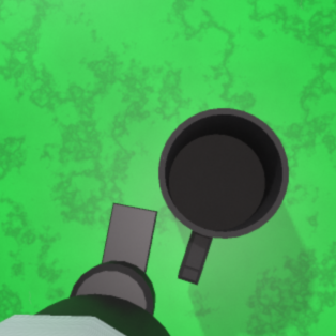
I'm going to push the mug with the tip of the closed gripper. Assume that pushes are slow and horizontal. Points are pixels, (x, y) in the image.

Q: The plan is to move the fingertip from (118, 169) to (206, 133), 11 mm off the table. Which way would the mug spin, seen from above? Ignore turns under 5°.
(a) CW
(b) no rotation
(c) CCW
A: a

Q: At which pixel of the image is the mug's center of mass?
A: (216, 188)

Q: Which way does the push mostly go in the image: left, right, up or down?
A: right
